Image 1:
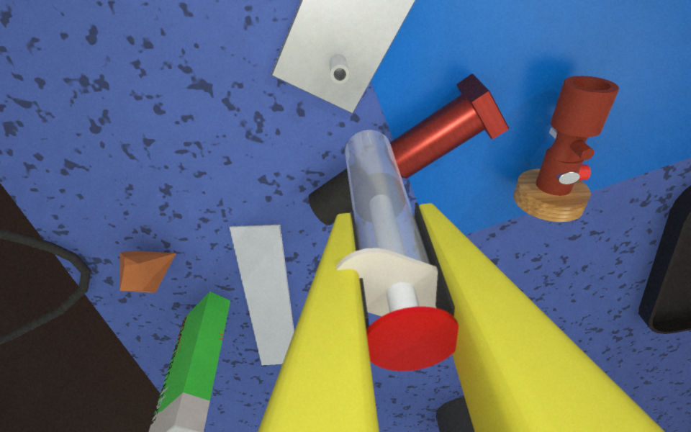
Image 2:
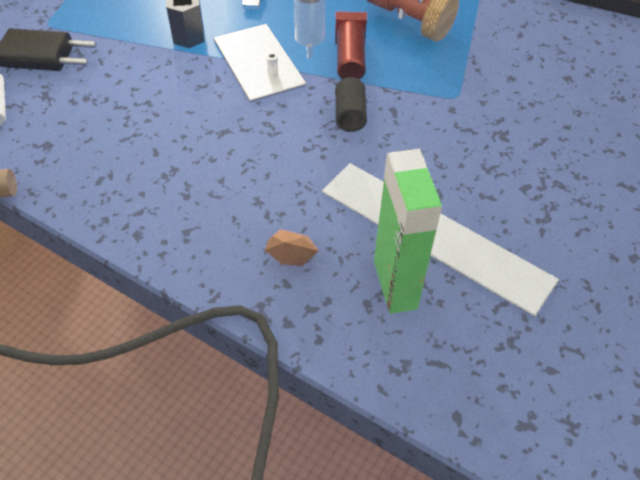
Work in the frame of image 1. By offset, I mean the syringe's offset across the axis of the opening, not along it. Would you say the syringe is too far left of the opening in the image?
No

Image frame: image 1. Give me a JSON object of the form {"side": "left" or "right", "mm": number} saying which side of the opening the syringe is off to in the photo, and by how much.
{"side": "right", "mm": 4.8}

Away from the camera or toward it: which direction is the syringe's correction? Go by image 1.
Toward the camera.

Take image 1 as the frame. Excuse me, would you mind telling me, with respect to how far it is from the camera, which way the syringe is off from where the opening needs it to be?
Too far from the camera
